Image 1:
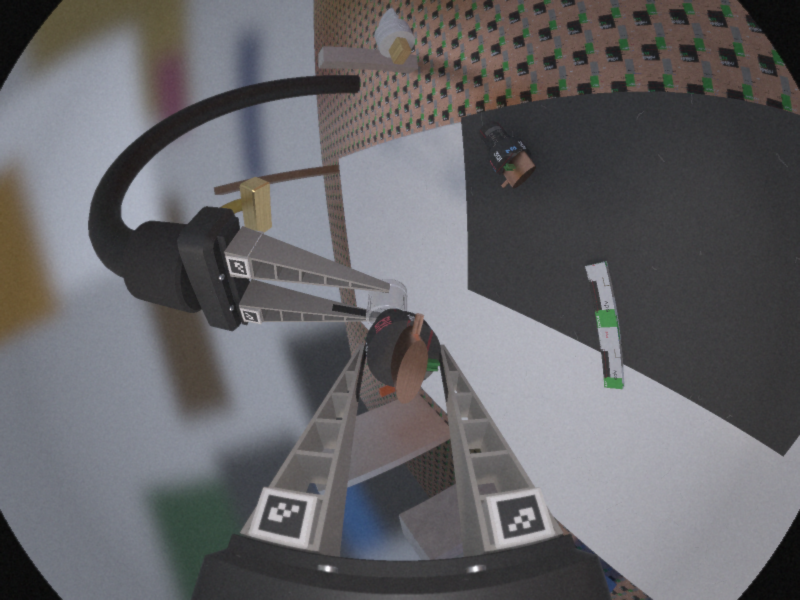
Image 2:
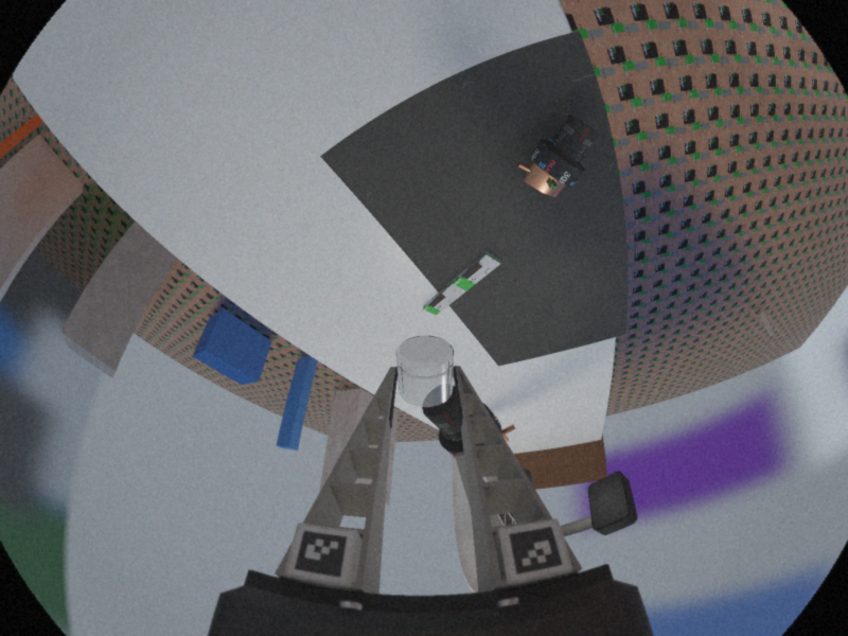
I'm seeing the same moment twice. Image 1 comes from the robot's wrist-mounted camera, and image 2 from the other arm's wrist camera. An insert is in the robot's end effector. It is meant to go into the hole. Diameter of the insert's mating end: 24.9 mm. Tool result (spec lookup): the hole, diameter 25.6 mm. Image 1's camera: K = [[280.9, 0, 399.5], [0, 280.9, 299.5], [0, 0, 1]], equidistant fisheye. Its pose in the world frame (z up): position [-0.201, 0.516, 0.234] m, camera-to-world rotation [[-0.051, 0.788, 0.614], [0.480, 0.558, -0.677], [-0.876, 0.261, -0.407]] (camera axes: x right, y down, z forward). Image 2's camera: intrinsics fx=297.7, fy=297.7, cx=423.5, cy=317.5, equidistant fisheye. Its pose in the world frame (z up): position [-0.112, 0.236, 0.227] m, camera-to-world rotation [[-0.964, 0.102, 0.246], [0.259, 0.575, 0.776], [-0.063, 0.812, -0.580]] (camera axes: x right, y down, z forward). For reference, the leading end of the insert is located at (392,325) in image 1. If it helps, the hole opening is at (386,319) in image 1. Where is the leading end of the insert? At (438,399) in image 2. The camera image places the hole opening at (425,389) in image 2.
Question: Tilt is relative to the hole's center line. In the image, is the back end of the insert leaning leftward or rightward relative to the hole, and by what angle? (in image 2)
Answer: Rightward, 34°
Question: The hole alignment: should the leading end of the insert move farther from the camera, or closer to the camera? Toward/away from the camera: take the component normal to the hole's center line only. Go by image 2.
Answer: closer
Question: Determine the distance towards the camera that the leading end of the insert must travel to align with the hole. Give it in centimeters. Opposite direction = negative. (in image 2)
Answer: +0.30
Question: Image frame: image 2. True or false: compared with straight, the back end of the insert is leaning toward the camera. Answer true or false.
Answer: false
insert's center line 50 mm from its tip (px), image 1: (406,360)
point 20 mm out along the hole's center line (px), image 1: (385,343)
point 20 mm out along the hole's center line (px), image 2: (425,414)
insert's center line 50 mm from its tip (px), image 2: (478,440)
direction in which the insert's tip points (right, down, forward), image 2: [-0.58, -0.71, -0.40]
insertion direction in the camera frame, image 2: [-0.02, -0.90, -0.45]
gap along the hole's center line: 1.05 cm
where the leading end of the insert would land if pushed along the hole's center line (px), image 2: (438,385)
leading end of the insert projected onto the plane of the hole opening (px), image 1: (392,313)
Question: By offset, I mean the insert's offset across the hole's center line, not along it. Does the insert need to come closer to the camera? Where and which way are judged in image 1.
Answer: No.
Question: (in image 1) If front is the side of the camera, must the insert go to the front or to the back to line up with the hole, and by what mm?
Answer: To the back, 6.8 mm.
